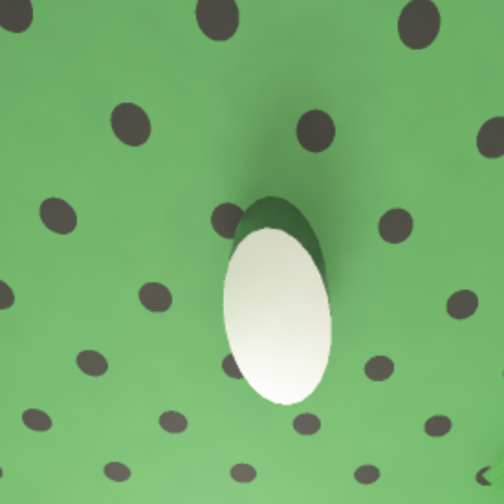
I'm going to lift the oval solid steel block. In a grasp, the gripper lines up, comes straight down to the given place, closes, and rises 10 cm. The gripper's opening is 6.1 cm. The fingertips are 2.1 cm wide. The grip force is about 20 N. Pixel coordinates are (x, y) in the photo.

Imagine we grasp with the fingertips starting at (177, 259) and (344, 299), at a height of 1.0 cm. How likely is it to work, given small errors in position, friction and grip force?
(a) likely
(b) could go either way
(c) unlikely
a
